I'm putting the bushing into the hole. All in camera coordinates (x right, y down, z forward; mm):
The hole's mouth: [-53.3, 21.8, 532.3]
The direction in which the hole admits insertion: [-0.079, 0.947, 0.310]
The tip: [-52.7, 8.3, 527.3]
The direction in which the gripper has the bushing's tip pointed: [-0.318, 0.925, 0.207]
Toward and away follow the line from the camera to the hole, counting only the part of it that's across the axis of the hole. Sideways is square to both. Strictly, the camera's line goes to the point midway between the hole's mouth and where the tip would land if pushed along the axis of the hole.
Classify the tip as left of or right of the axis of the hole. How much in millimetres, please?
1 mm left
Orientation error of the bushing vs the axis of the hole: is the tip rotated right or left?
Left
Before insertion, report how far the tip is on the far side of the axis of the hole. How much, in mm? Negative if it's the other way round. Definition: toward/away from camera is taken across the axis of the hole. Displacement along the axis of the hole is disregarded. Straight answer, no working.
0
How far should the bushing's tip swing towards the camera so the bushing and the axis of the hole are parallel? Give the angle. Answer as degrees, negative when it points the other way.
-4
